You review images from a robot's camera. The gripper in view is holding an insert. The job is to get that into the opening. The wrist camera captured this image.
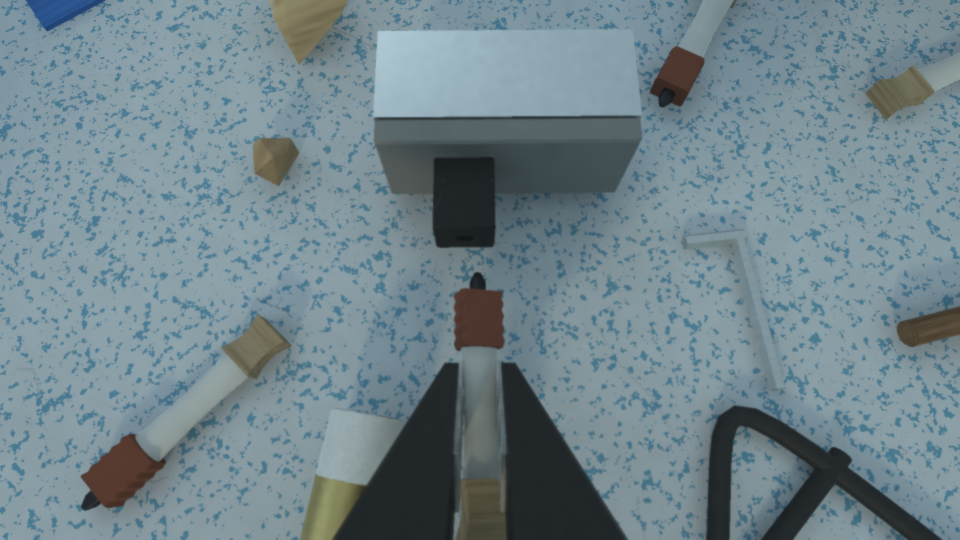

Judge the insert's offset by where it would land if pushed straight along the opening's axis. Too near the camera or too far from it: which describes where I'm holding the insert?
Too far from it.

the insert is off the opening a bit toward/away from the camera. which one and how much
away, 2.3 mm

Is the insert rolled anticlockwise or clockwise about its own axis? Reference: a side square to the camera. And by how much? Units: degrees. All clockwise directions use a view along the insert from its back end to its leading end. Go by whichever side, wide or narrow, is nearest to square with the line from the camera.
Hard to tell from this view: probably between 33° clockwise and 4° clockwise. I'd look again from closer, or from another side.

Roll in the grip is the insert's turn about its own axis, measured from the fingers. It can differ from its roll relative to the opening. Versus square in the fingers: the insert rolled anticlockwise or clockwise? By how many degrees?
Hard to tell from this view: probably between 37° clockwise and 8° clockwise. A closer look or another angle would help.

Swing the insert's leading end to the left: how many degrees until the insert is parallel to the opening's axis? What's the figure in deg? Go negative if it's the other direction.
-1

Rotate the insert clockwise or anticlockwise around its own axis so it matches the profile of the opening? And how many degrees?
Hard to tell from this view: probably between 10° anticlockwise and 38° anticlockwise. A closer look or another angle would help.

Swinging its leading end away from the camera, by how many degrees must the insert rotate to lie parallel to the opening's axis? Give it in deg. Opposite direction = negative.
-1

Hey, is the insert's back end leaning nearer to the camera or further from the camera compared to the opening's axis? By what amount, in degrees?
Nearer, 1°

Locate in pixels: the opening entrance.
(464, 238)

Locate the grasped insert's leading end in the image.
(477, 272)

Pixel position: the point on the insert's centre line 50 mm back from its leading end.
(482, 473)

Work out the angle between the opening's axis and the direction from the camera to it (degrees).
69°

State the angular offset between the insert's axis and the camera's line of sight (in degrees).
72°

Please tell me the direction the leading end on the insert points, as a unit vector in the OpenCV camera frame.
[-0.02, -0.95, 0.32]

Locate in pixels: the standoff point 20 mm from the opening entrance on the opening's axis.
(464, 311)

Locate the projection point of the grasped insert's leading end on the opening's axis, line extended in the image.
(464, 270)

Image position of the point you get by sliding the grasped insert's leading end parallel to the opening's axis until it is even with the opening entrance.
(477, 241)
